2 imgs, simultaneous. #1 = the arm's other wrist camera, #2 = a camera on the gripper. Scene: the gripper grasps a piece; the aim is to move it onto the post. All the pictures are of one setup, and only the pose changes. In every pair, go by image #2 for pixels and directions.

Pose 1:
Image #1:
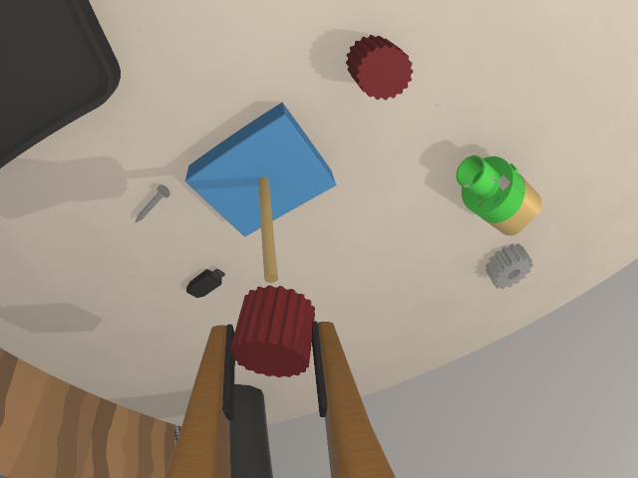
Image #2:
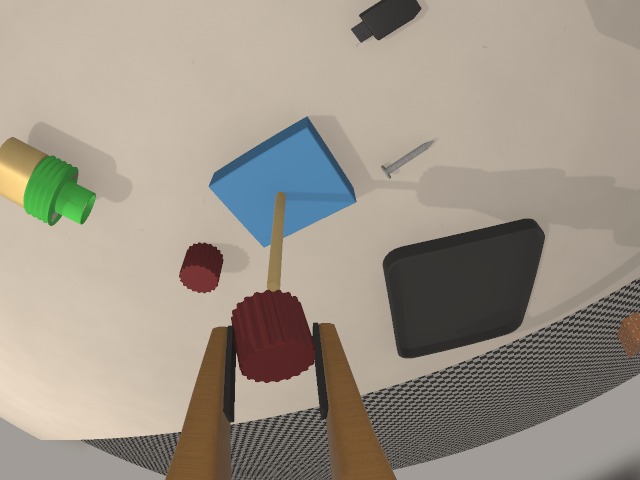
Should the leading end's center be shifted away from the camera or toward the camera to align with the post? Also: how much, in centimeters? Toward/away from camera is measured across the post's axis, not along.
Away, 0.03 cm
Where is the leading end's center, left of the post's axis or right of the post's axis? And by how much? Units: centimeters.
Left, 0.18 cm
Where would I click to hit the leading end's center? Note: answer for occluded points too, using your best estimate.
(266, 313)
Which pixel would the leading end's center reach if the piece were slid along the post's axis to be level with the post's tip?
(268, 286)

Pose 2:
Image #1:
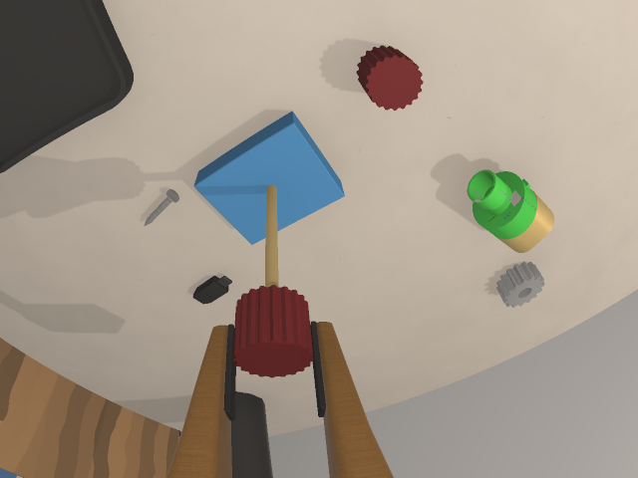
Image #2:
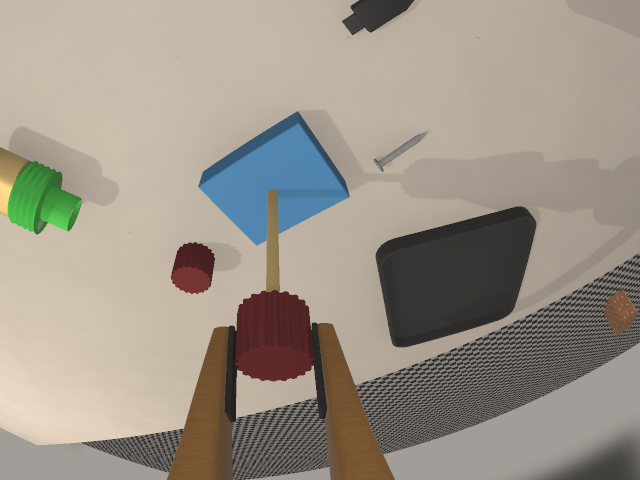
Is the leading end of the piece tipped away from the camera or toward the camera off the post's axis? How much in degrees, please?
0°
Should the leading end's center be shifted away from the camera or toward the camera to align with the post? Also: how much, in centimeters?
0.00 cm
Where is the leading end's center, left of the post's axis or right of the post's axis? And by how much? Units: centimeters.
0.00 cm
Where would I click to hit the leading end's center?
(273, 312)
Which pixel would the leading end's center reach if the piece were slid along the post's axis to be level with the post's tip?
(273, 290)
